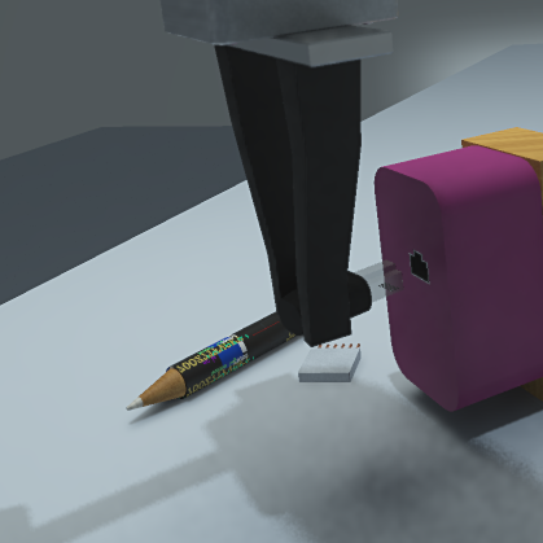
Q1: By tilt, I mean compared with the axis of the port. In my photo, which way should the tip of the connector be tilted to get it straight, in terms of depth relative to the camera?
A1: Toward the camera

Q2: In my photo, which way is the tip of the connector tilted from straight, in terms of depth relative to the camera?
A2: Away from the camera

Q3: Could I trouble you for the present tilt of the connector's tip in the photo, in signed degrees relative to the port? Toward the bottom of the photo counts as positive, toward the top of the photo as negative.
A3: -4.5°

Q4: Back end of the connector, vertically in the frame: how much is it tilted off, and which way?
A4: 4.5°, down

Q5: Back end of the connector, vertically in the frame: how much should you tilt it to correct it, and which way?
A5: 4.5°, up
